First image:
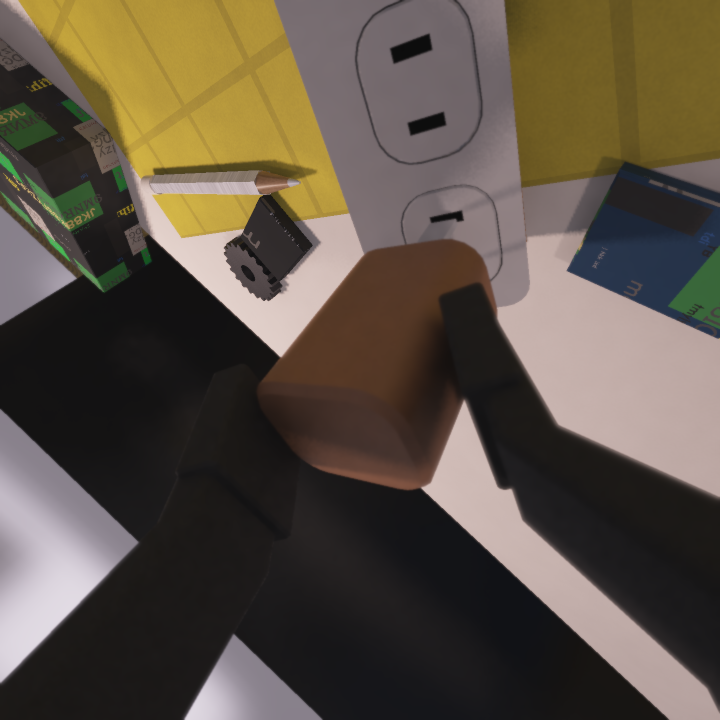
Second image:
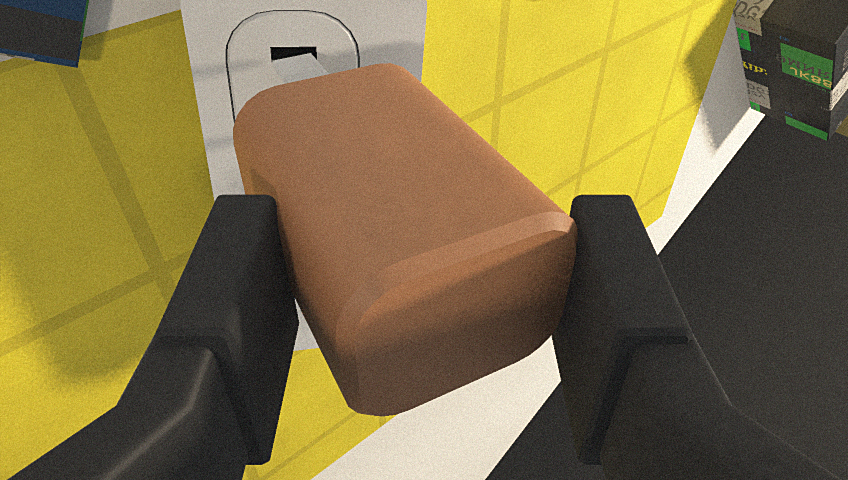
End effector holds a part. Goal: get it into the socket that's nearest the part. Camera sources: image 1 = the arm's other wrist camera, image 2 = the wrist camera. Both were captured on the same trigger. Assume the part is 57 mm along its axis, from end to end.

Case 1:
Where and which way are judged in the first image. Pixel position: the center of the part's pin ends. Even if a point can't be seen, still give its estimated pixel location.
[451, 248]
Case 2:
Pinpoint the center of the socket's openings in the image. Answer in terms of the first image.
[451, 243]
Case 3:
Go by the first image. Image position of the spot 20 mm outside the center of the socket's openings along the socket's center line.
[445, 292]
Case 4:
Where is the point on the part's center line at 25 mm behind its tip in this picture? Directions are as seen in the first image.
[411, 315]
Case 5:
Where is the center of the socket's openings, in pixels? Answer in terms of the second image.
[296, 90]
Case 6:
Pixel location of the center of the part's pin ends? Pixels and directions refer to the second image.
[296, 96]
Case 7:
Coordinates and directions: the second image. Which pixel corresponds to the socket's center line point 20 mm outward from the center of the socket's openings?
[305, 152]
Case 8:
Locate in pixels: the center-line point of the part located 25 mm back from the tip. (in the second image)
[354, 173]
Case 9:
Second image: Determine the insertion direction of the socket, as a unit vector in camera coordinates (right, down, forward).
[-0.22, -0.63, 0.74]
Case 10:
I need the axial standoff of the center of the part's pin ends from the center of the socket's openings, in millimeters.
2.1
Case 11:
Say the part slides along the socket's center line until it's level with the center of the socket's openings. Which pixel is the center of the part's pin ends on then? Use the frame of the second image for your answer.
[296, 90]
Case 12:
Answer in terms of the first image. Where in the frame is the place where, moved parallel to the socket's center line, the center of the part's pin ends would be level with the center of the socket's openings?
[452, 243]
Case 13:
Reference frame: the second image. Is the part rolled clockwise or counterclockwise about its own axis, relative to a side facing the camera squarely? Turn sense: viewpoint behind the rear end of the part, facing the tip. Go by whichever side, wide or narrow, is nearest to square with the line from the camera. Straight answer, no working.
Clockwise
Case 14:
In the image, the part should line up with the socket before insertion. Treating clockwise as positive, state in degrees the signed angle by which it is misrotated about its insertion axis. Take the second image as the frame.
-4.5°
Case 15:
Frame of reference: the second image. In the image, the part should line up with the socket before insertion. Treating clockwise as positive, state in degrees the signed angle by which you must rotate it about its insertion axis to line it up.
+4.5°
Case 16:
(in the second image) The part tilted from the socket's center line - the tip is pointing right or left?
Left
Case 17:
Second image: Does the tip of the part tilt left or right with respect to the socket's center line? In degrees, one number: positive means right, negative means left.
-14.8
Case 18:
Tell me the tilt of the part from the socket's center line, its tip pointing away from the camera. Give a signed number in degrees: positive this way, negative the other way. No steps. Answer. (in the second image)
-0.9
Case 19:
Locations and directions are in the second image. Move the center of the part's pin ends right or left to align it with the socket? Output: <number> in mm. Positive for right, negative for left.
0.0
